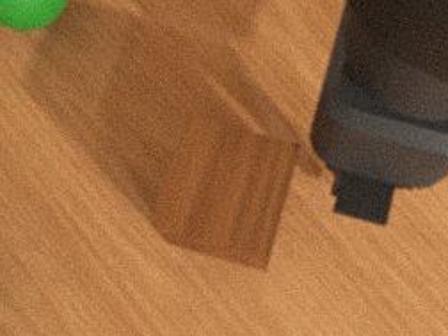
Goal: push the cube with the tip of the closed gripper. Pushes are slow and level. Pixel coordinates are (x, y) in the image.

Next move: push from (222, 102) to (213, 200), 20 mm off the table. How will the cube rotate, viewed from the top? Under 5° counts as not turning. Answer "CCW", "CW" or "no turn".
CCW
